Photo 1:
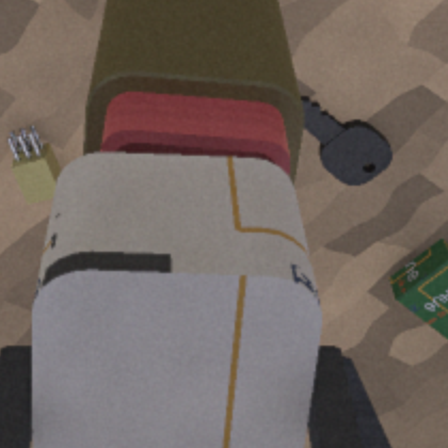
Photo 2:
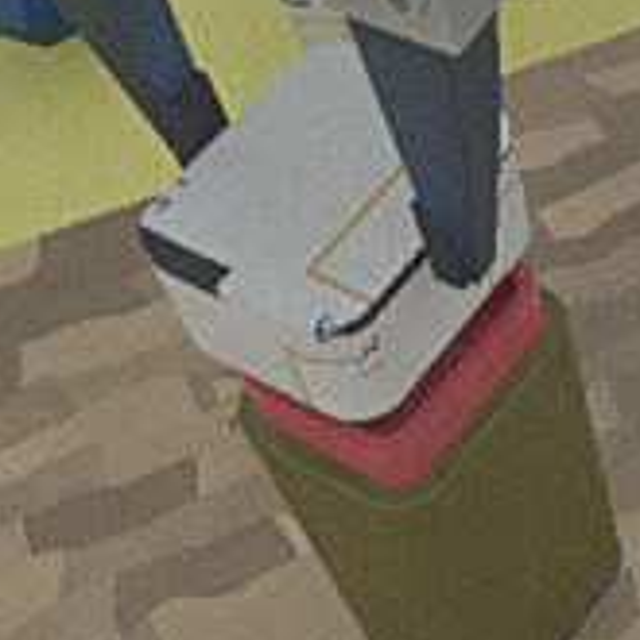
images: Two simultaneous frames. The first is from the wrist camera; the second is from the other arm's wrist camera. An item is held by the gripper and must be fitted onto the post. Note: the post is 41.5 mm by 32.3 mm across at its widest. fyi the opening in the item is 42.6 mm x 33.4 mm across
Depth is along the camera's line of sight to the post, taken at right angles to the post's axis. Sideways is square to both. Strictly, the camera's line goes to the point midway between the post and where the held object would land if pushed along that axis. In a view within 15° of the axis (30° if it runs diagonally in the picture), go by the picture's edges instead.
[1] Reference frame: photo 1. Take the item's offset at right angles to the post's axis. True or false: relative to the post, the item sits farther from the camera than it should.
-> False
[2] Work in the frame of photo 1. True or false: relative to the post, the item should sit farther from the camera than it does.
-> True
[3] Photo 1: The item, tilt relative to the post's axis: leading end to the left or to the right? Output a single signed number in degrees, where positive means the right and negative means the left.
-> -1
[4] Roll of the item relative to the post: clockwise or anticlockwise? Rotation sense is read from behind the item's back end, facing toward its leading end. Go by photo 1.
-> anticlockwise
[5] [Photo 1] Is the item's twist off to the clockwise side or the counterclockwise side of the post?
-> counterclockwise
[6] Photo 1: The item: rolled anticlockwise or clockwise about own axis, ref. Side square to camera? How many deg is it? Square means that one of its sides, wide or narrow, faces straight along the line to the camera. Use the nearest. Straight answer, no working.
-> clockwise, 3°
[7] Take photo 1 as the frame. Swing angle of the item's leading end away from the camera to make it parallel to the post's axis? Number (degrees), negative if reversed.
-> -1
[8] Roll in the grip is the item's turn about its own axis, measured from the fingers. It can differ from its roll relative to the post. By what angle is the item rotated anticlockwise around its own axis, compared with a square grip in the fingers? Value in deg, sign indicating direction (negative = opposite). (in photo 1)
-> -3
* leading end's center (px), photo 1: (170, 273)
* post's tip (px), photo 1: (187, 232)
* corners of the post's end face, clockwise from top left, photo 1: (102, 127), (294, 142), (263, 327), (90, 313)
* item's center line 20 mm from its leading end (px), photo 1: (171, 388)
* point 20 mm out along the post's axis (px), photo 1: (187, 333)
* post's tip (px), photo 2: (390, 323)
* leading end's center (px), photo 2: (363, 276)
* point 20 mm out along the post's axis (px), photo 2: (358, 245)
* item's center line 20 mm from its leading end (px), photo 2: (334, 191)
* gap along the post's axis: 9.7 mm
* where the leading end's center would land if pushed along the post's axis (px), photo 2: (378, 313)
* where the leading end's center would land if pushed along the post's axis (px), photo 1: (171, 228)
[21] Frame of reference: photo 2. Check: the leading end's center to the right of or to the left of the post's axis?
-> left
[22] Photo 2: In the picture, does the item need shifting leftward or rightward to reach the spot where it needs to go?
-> It needs shifting rightward.
